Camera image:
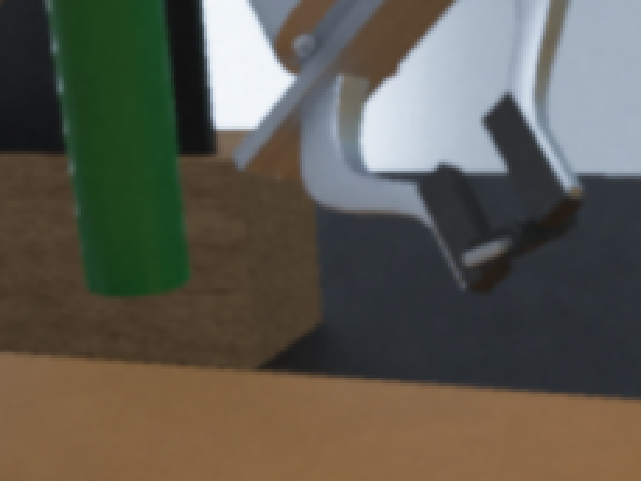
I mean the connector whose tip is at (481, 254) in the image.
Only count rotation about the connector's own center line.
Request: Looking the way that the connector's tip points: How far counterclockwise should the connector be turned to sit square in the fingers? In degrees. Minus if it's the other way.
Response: -20
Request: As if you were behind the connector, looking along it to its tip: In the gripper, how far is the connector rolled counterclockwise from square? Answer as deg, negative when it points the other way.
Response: 20
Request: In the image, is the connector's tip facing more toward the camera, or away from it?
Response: Toward
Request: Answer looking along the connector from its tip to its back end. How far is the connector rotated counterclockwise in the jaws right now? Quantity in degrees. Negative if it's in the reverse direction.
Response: -20
